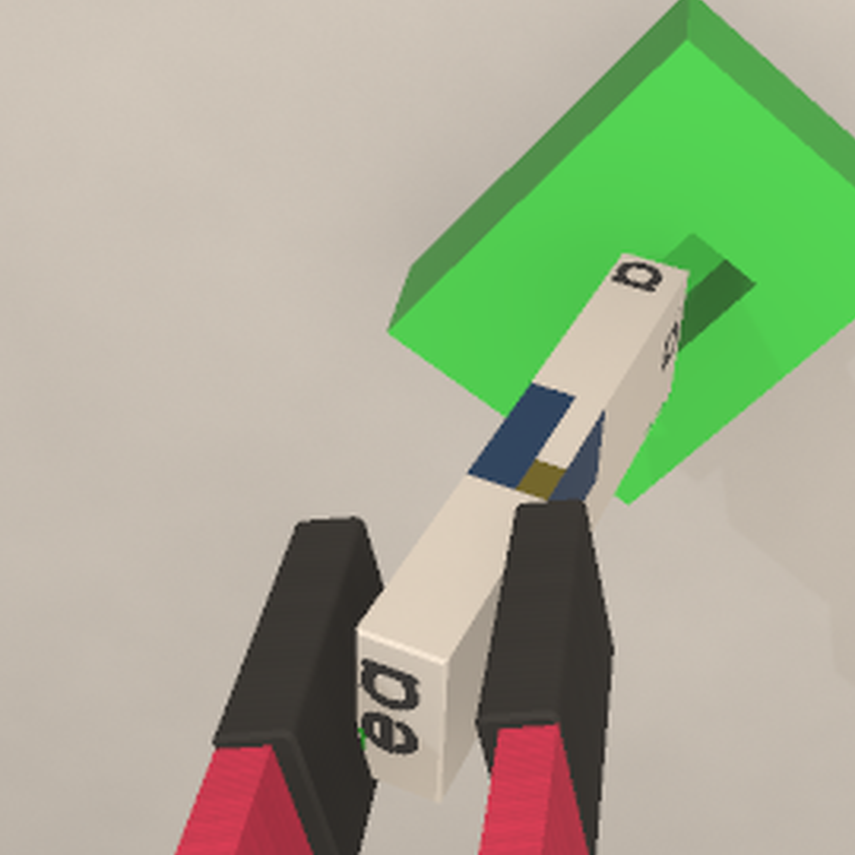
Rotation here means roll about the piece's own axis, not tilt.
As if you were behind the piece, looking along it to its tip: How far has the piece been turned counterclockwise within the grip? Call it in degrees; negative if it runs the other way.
-14
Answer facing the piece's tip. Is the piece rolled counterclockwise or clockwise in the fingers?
Counterclockwise
